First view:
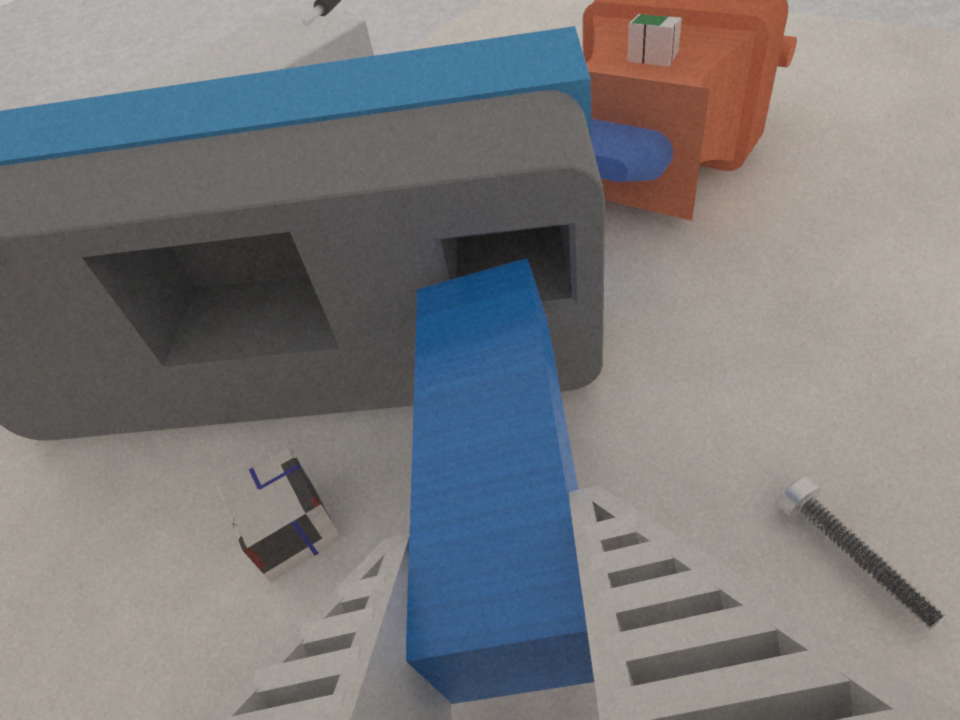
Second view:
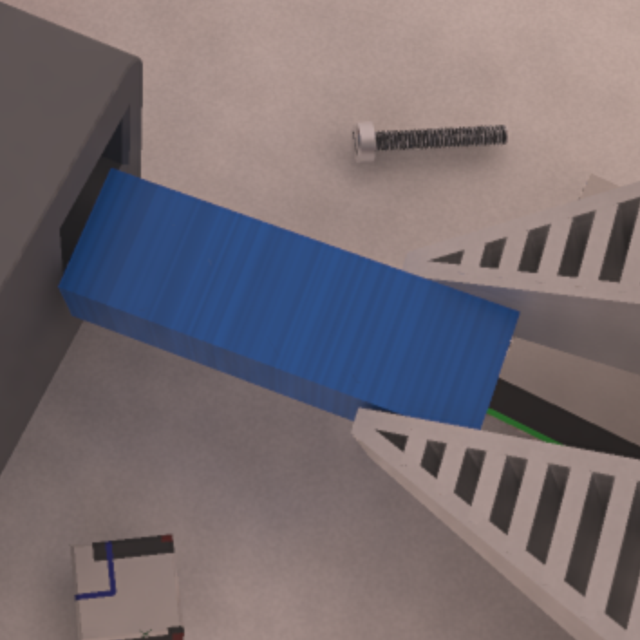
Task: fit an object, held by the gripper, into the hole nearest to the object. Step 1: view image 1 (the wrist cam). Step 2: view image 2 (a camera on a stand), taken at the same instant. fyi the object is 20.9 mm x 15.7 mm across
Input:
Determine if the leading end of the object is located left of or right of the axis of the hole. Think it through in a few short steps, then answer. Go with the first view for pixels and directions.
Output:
Leading end at (484, 305), hole at (509, 273)
Gap along the axis ≈ 1.6 mm
Pushed straight in, it lands at (484, 299)
Its miss has a component of 26.6 px left
Scale that way ≈ 5.36 px/mm
Offset = 26.6 / 5.36 = 5.0 mm
Final answer: left
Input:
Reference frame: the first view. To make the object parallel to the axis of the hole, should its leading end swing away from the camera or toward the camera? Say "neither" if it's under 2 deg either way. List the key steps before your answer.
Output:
Leading end at (484, 305)
50 mm back along its center line: (503, 545)
If it were straight, that would be at (491, 554)
The difference has a component of 7.9 px toward the camera
At about 3.38 px/mm, that's 7.9 / 3.38 = 2.3 mm
Its back end leans asin(2.3 / 50) = 3° that way, so its leading end points away from the camera
Final answer: toward
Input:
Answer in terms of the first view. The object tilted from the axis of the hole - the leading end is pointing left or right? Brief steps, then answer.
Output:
Leading end at (484, 305)
50 mm back along its center line: (503, 545)
If it were straight, that would be at (491, 554)
The difference has a component of 13.1 px right
At about 7.38 px/mm, that's 13.1 / 7.38 = 1.8 mm
Its back end leans asin(1.8 / 50) = 2° that way, so its leading end points left
Final answer: left
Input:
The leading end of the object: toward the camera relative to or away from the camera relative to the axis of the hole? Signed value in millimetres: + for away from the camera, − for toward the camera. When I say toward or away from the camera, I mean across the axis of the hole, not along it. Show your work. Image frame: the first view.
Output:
The first view: leading end at (484, 305), hole at (509, 273)
The second view: leading end at (91, 243), hole at (96, 195)
Let g be the gap along the axis, d the offset away from the first view's camera, and s the offset to the right in the first view
s ≈ -5.0 mm
In the first view it looks 5.6 mm out along the axis: 0.64 g + 0.77 d + 0.02 s = 5.6
In the second view it looks 2.2 mm out along the axis: 0.97 g + 0.19 d + 0.11 s = 2.2
Solving: g = 1.7 mm, d = 6.0 mm
Final answer: 6.0
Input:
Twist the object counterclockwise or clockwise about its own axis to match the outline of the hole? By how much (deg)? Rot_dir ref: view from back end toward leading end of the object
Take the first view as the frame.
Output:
10 deg clockwise
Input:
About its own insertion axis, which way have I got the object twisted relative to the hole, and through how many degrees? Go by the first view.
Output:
Counterclockwise, through 10 degrees.
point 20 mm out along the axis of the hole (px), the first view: (515, 353)
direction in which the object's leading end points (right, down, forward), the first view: [-0.04, -0.71, 0.70]
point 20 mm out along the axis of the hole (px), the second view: (212, 243)
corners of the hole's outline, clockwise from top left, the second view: (127, 111), (127, 166), (66, 276), (62, 226)
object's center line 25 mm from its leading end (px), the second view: (237, 296)
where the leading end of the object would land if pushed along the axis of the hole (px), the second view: (82, 239)
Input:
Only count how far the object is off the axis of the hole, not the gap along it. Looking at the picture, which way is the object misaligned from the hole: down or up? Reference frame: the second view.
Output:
Down
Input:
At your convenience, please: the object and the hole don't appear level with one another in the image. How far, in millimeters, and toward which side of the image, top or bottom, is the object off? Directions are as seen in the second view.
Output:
Toward the bottom, 7.3 mm
